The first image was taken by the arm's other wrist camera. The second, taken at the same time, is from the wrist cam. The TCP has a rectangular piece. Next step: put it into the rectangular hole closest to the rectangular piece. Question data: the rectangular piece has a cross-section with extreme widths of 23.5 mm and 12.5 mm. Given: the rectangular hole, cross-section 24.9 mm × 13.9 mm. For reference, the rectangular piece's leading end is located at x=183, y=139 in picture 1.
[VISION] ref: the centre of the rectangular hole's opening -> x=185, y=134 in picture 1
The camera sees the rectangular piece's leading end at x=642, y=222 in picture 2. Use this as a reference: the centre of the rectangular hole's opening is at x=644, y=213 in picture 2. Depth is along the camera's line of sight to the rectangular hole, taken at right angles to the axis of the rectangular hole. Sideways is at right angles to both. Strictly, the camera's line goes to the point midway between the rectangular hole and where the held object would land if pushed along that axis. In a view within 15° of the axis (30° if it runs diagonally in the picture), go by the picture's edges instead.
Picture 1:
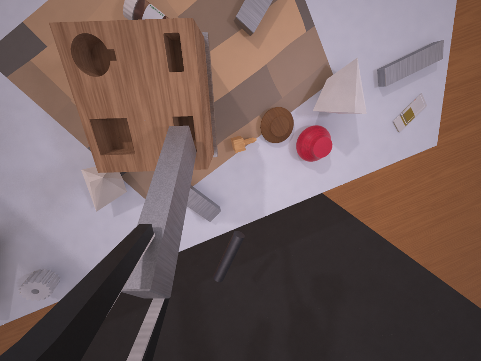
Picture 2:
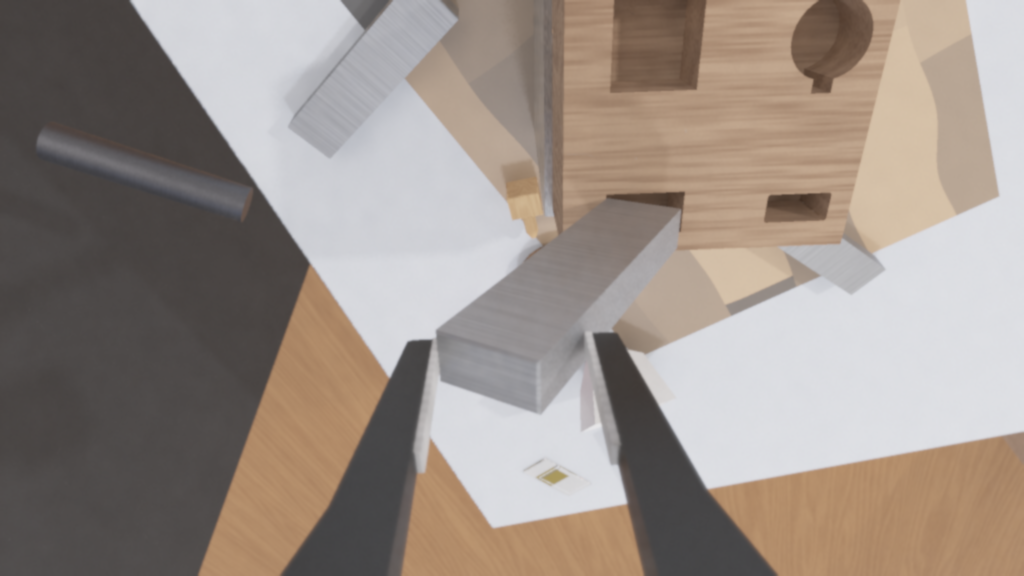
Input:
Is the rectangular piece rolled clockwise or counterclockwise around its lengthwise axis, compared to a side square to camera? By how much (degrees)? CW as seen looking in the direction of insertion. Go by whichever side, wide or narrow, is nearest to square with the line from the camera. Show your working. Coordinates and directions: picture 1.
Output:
Across its tip, its midline runs from x=175, y=139 to x=192, y=139
Square to the camera, that would run from x=175, y=136 to x=192, y=141
So it's rolled about 24° counterclockwise
So: 24° counterclockwise
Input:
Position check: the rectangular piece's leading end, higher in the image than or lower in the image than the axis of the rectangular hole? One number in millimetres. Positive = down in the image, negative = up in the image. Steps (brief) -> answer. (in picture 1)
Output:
Tip at x=183, y=139, rectangular hole at x=185, y=134
Gap along the axis ≈ 6.0 mm
Pushed straight in, it lands at x=186, y=137
Its miss has a component of 2.7 px down in the image
Scale that way ≈ 1.44 px/mm
Offset = 2.7 / 1.44 = 1.9 mm
So: +1.9
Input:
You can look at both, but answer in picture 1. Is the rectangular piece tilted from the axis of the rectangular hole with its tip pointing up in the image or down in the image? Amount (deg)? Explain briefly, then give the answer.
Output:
Tip at x=183, y=139
50 mm back along its center line: x=168, y=204
If it were straight, that would be at x=156, y=162
The difference has a component of 48.5 px down in the image
At about 1.89 px/mm, that's 48.5 / 1.89 = 25.7 mm
Its tail end leans asin(25.7 / 50) = 31° that way, so its tip points up in the image
So: 31° up
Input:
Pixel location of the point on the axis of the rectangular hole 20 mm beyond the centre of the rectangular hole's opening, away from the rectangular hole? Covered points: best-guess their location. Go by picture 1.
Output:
x=177, y=141
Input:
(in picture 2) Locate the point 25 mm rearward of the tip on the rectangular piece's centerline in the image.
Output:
x=612, y=250
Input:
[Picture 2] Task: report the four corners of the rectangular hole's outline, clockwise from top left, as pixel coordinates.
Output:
x=606, y=194, x=685, y=191, x=680, y=232, x=604, y=235
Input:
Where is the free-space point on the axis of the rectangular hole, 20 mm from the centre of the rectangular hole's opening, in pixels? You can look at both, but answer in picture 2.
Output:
x=658, y=238
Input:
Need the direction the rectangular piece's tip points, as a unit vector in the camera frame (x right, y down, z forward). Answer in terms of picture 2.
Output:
[0.50, -0.40, 0.77]
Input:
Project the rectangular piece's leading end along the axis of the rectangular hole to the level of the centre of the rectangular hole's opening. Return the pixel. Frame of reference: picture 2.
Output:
x=638, y=214
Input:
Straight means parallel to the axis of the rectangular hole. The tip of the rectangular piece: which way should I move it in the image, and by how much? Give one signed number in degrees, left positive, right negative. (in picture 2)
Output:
25°
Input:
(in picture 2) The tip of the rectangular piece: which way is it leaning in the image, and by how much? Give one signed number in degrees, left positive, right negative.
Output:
-25°
